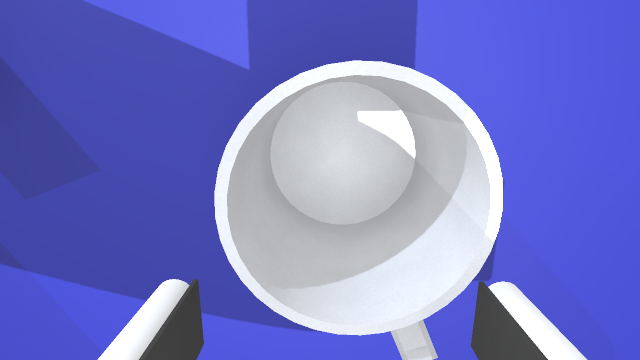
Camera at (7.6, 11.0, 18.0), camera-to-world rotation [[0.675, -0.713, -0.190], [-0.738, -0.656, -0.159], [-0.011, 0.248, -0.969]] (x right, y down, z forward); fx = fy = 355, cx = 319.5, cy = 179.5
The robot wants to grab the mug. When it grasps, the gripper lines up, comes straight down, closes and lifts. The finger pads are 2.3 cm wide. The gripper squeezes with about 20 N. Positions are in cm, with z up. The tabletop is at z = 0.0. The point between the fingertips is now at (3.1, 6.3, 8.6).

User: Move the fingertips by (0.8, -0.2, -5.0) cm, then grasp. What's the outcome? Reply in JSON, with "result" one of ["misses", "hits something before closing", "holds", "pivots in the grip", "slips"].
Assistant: {"result": "holds"}
